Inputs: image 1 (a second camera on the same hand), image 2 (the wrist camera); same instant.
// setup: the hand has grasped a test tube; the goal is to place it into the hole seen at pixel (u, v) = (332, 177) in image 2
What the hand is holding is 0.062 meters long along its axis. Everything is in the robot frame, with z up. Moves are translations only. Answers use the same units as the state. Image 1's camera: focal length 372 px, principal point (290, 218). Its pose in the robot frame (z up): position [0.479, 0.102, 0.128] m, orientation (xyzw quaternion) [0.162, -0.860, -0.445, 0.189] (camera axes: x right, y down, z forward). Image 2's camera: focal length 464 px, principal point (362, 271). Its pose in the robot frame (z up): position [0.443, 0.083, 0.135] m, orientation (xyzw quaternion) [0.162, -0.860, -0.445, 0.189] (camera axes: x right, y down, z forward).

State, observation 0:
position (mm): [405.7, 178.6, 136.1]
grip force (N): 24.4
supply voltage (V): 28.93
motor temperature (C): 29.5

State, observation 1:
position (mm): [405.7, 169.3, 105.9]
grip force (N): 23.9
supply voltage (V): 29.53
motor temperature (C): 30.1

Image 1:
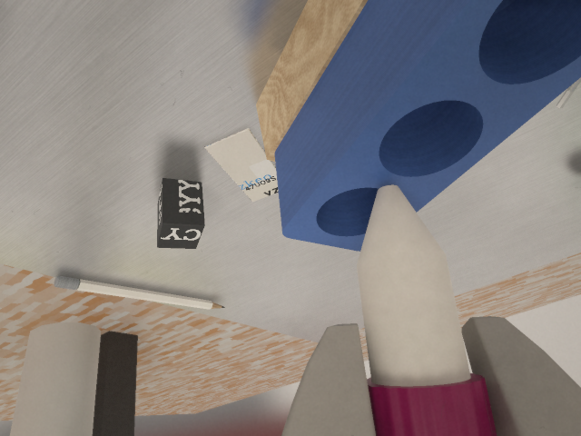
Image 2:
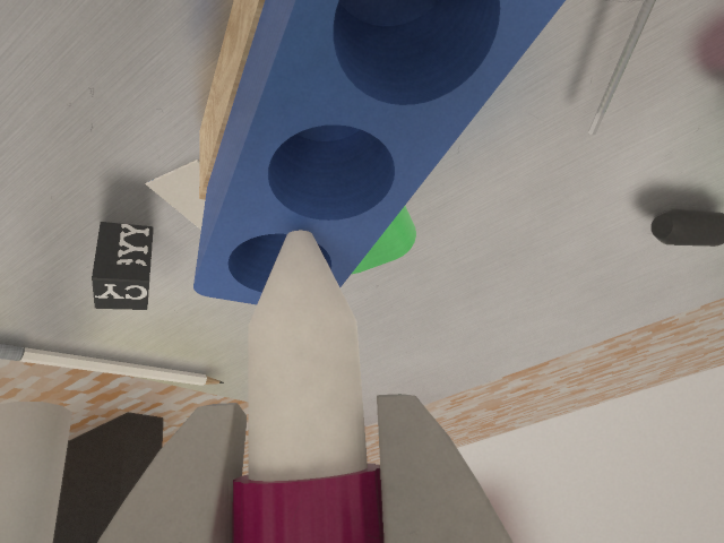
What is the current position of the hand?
[405.7, 169.3, 105.9]

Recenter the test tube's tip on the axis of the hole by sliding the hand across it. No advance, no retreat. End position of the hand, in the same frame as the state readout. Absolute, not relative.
[404.9, 152.8, 106.0]
